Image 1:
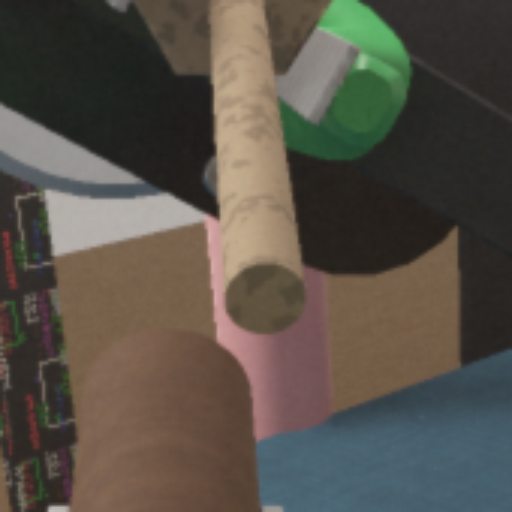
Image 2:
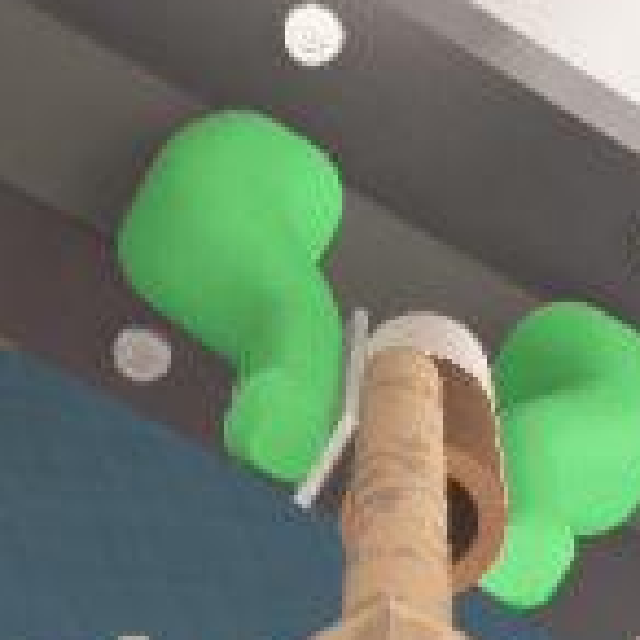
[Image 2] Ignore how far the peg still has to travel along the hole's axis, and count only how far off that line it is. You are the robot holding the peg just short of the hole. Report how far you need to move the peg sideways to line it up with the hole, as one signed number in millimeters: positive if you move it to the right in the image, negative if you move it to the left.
+1 mm
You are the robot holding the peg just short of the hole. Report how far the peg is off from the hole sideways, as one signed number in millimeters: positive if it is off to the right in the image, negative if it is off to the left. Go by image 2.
-1 mm
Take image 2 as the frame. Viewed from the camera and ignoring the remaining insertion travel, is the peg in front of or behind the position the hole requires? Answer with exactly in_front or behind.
in_front
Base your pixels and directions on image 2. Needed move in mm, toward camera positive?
-8 mm
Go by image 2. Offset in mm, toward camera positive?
8 mm
